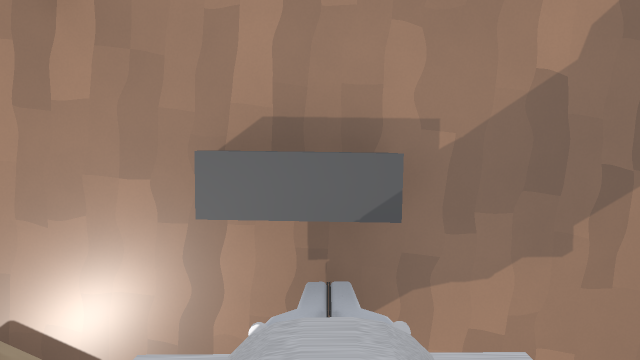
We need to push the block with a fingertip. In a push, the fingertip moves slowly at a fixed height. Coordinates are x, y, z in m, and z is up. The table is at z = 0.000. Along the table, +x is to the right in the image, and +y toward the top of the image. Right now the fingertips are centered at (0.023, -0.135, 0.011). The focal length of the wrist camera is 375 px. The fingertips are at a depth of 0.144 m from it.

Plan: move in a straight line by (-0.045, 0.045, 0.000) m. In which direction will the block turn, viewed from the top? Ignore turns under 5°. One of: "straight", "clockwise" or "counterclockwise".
clockwise
